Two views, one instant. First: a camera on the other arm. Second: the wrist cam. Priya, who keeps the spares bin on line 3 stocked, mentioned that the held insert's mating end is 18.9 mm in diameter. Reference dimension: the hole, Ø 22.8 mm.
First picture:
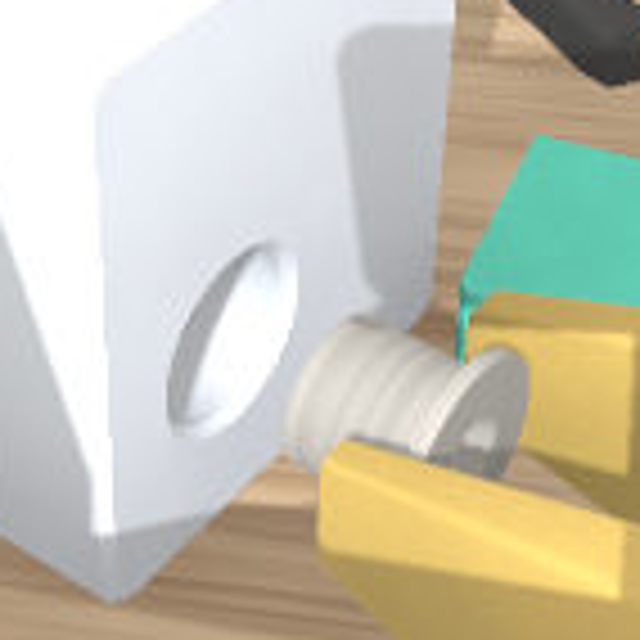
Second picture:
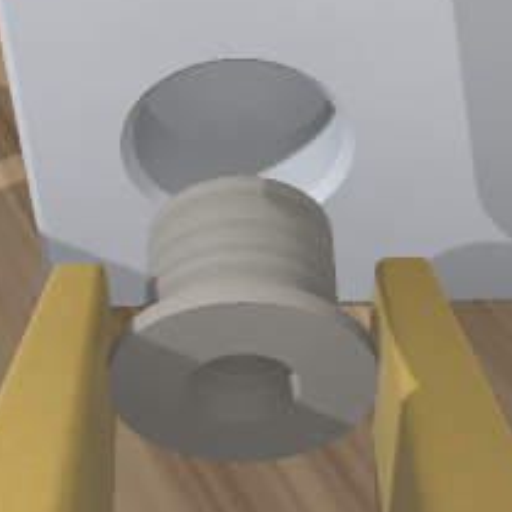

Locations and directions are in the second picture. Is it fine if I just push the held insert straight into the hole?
Yes. It's lined up and straight, so push it straight in.
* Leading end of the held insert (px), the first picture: (330, 389)
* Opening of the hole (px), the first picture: (234, 342)
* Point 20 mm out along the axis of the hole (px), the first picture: (376, 415)
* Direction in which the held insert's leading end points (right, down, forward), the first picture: [-0.79, -0.38, 0.48]
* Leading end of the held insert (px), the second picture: (240, 241)
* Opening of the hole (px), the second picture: (237, 149)
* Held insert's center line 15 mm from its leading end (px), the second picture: (242, 359)
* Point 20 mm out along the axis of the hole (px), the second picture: (240, 290)
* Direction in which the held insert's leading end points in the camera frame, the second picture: [0.00, -0.78, 0.63]
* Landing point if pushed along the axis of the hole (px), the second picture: (238, 147)
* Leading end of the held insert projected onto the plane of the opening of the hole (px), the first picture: (234, 339)
